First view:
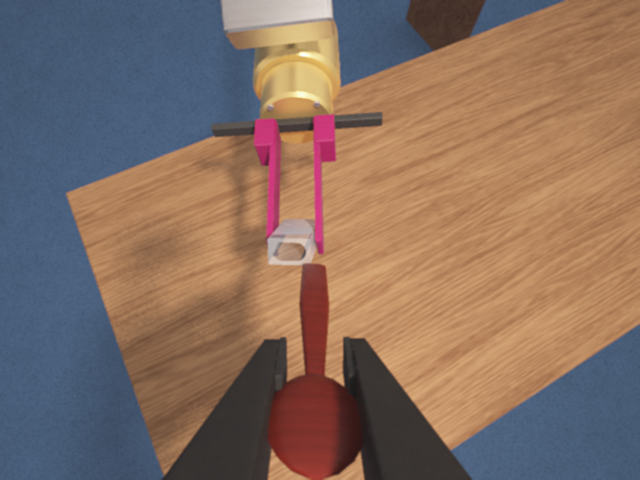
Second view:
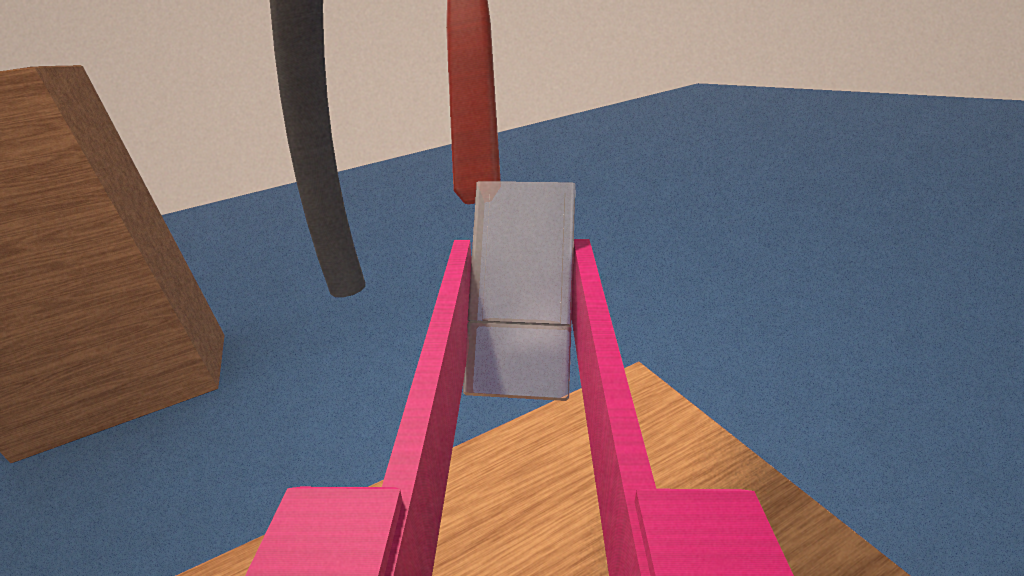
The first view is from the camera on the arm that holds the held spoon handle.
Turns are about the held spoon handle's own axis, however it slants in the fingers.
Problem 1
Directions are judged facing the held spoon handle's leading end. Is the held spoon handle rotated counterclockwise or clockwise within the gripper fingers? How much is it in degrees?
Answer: 5.5° counterclockwise

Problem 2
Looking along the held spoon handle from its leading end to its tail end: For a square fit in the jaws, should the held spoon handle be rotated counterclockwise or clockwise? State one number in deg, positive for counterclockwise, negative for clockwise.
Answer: -5.5

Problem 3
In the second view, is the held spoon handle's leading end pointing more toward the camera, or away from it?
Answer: Toward

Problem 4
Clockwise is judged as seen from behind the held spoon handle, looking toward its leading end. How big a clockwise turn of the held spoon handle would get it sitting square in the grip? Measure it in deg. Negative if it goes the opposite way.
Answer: -5.5

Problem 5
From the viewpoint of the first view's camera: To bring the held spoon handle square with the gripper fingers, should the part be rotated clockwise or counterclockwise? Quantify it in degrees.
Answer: 5.5° counterclockwise
